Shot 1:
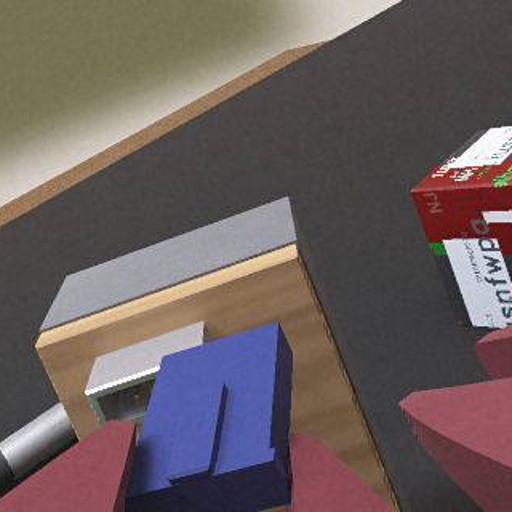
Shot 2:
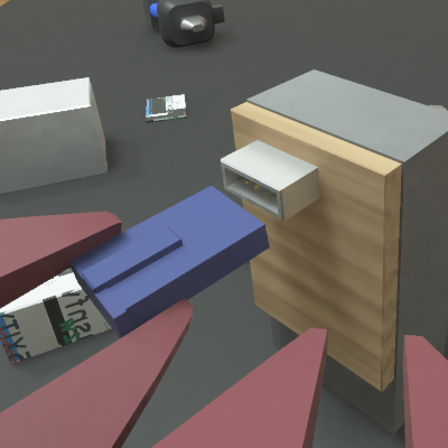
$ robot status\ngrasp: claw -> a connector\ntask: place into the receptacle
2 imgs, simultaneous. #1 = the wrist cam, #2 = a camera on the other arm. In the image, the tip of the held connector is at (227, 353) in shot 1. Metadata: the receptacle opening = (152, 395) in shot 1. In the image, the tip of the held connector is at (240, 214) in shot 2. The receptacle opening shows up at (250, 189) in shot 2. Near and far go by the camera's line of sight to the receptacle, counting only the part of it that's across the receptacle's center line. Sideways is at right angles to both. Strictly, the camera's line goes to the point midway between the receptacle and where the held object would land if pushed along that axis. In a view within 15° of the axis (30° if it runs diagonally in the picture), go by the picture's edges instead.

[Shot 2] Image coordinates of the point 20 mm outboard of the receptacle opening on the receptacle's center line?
(179, 231)
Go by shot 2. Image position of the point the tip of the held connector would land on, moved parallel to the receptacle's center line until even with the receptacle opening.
(303, 176)
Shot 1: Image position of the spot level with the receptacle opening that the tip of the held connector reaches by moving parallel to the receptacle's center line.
(228, 303)
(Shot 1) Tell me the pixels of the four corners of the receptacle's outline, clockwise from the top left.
(95, 398), (196, 364), (208, 393), (109, 426)
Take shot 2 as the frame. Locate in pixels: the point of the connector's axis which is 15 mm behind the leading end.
(169, 255)
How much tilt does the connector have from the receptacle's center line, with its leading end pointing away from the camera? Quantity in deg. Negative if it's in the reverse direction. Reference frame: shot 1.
-7
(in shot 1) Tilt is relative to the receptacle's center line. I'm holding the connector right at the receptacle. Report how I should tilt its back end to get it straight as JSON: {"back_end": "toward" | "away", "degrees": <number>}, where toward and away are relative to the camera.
{"back_end": "toward", "degrees": 7}
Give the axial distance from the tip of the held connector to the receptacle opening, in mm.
17.2
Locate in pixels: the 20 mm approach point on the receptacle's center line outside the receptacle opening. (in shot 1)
(138, 468)
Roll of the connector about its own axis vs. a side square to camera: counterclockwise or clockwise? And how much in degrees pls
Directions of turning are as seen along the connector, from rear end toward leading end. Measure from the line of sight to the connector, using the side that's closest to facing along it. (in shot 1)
31° counterclockwise
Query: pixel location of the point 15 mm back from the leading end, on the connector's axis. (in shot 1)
(215, 422)
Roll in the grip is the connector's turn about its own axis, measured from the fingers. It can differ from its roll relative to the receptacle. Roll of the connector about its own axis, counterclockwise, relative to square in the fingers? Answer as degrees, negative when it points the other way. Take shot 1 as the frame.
26
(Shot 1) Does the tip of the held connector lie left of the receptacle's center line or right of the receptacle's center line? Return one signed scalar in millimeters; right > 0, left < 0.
10.8
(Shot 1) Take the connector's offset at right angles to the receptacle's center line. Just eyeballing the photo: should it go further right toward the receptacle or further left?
It should go further left.
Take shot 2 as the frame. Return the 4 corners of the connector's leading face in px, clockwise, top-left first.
(212, 184), (265, 223), (270, 247), (218, 206)
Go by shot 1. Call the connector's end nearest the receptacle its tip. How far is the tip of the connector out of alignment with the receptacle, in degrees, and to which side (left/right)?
4 degrees, right
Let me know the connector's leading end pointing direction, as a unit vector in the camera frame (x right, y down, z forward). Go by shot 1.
[0.14, -0.34, 0.93]
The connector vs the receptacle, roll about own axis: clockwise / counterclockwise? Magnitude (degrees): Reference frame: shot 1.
1° counterclockwise
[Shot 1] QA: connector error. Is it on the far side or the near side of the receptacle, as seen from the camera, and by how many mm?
Near side, 18.3 mm
